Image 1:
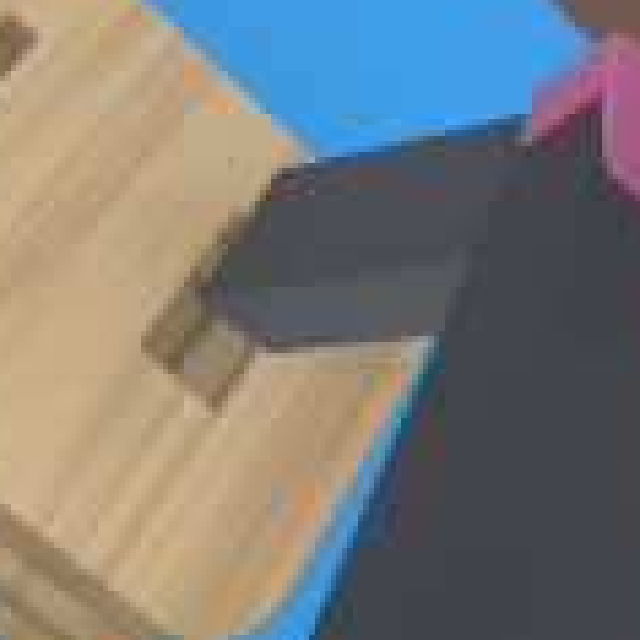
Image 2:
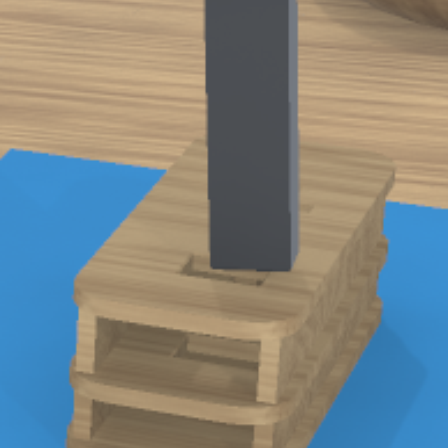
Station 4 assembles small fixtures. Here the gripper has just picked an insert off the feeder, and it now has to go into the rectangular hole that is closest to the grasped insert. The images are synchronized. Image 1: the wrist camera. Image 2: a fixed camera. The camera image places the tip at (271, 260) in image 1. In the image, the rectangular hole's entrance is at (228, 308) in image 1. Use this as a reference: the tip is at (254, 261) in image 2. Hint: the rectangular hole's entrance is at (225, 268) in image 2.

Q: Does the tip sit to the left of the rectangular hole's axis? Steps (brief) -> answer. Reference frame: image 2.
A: Tip at (254, 261), rectangular hole at (225, 268)
Gap along the axis ≈ 2.0 mm
Pushed straight in, it lands at (254, 273)
Its miss has a component of 28.5 px to the right
Scale that way ≈ 6.31 px/mm
Offset = 28.5 / 6.31 = 4.5 mm
Final answer: no
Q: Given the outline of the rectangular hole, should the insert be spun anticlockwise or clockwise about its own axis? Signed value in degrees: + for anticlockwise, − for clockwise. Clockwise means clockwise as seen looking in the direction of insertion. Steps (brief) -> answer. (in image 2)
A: Across its tip, its midline runs from (217, 260) to (292, 262)
Matched to the rectangular hole, that would run from (218, 259) to (291, 264)
So it's rolled about 5° anticlockwise
Final answer: -5
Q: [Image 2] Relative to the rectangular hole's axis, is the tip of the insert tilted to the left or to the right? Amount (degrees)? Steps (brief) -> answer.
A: Tip at (254, 261)
30 mm back along its center line: (252, 80)
If it were straight, that would be at (268, 81)
The difference has a component of 16.5 px to the left
At about 6.51 px/mm, that's 16.5 / 6.51 = 2.5 mm
Its back end leans asin(2.5 / 30) = 5° that way, so its tip points to the right
Final answer: right, 5°
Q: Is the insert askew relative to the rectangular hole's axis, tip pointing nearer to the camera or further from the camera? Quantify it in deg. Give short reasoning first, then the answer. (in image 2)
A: If it were straight, the insert would be seen about 69° from end-on
It's seen about 70° from end-on
Its back end leans 70 - 69 = 1° further from the camera, so its tip points nearer to the camera
Final answer: nearer, 1°
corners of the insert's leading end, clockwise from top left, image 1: (276, 177), (338, 224), (266, 345), (197, 298)
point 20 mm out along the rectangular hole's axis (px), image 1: (356, 273)
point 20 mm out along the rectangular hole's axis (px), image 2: (234, 150)
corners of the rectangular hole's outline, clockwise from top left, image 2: (193, 252), (273, 264), (258, 285), (177, 273)
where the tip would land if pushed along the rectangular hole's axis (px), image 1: (259, 263)
